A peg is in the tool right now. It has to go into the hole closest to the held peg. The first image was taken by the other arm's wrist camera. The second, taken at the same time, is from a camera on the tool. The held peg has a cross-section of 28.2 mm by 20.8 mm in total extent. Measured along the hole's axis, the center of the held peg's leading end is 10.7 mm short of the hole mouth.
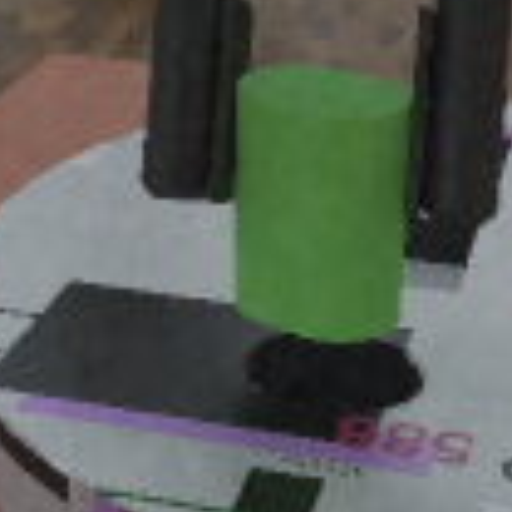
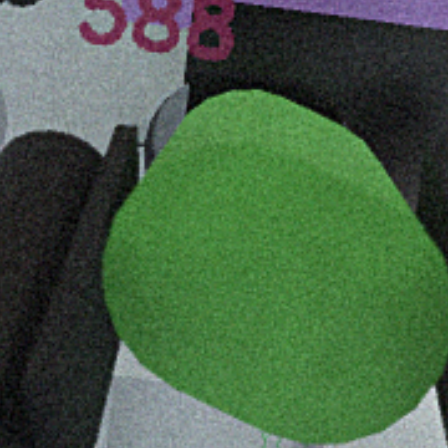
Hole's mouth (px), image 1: (335, 369)
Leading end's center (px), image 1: (316, 304)
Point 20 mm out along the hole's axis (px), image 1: (339, 256)
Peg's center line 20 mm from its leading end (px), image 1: (320, 188)
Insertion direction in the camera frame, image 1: [-0.03, 0.95, 0.32]
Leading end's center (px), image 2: (275, 187)
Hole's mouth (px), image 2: (248, 159)
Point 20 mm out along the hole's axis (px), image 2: (244, 195)
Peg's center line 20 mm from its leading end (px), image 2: (276, 235)
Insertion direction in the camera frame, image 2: [0.03, -0.09, 1.00]
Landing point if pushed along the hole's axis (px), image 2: (274, 169)
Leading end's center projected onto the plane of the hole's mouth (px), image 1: (314, 363)
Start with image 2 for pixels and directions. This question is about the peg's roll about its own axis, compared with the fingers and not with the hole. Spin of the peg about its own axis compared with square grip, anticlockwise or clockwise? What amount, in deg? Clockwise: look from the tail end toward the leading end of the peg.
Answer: 24° clockwise
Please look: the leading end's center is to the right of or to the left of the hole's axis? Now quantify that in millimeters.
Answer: 3.5 mm right
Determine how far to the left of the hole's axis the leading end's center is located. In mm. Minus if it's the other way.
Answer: -3.5
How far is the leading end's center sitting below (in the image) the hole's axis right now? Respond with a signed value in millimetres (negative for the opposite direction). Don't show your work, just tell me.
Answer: 1.3
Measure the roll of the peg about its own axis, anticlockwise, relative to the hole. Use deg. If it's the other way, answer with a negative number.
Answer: -19
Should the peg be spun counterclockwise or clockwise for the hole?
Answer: Counterclockwise
